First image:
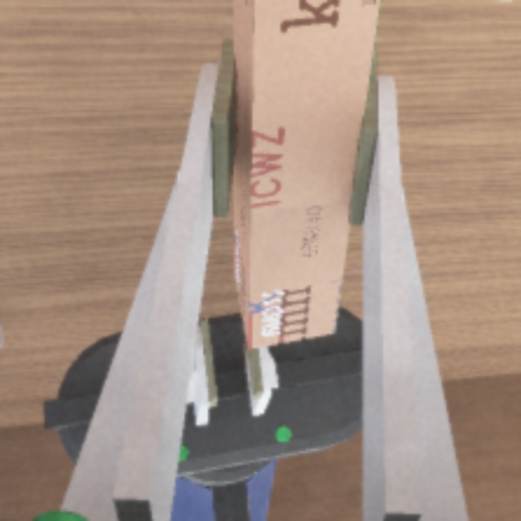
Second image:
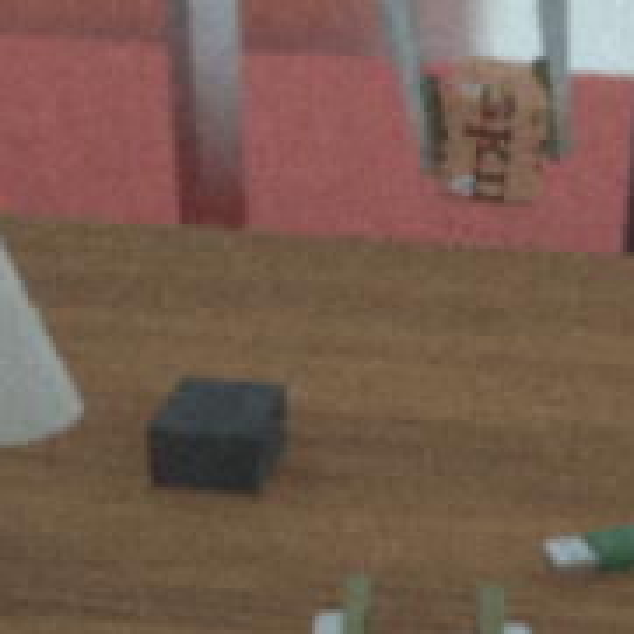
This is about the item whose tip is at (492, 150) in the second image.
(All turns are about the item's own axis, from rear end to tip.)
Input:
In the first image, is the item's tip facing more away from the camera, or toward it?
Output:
Away

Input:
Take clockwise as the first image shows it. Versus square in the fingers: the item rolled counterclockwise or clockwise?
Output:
Counterclockwise

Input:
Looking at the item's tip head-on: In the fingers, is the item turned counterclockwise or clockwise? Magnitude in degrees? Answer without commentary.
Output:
Clockwise, 15°

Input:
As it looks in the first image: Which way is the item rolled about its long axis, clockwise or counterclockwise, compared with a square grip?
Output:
Counterclockwise
